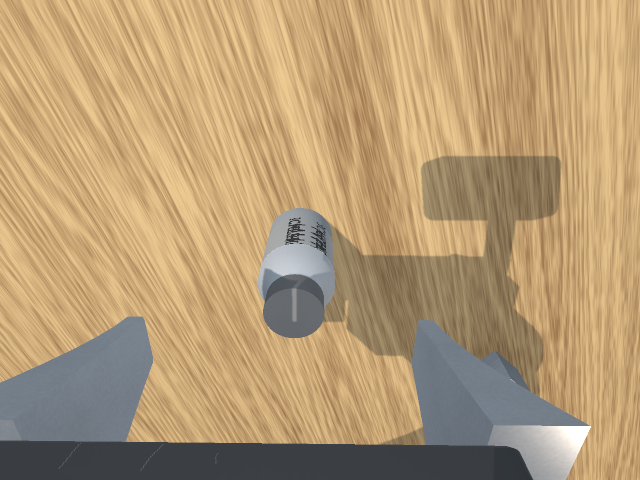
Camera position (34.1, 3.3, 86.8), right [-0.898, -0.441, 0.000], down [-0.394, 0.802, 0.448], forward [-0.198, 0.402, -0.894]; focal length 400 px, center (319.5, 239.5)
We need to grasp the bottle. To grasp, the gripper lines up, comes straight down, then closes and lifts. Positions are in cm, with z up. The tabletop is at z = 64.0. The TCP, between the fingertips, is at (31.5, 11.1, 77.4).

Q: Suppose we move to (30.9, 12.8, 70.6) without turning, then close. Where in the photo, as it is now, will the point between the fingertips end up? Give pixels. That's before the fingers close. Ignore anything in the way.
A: (291, 273)

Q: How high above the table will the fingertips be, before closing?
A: 6.6 cm

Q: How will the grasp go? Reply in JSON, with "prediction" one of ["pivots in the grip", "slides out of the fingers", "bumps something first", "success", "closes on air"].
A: {"prediction": "success"}

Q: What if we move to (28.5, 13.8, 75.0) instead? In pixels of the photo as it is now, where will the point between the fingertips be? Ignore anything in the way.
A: (329, 374)

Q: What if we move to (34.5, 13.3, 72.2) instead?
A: (206, 271)

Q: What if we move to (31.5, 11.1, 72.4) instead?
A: (292, 259)

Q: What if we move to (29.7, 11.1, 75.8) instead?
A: (335, 326)

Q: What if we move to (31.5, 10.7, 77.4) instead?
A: (286, 333)

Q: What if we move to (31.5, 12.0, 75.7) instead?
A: (276, 325)

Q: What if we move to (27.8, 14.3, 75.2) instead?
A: (338, 393)
